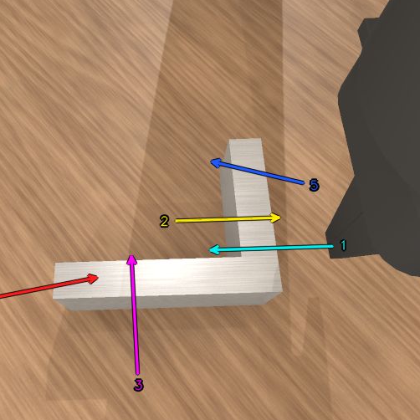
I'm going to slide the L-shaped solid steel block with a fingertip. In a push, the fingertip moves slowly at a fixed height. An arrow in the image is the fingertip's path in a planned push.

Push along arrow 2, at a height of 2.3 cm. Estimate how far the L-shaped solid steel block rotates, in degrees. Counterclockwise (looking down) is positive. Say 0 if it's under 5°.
-6
